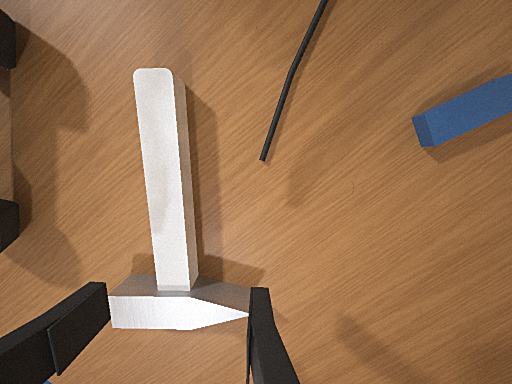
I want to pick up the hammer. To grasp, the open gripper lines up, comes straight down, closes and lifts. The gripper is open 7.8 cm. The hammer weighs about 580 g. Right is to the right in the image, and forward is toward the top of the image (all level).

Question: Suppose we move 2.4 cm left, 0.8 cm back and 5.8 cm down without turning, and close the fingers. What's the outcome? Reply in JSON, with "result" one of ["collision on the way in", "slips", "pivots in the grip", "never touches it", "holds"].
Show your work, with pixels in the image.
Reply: Open fingertips: [133, 258] and [225, 261]
Their height above the table: 0.5 cm
Way in: clear.
The fingers overlap it by 1.6 cm from their tips.
Width at the pads: 2.5 cm
Once gripped, the pads press on it head-on.
Weight: about 580 g
Center of mass: [174, 291], 2.3 cm horizontally from the middle of where it's gripped
The pads can hold that.
Answer: {"result": "holds"}
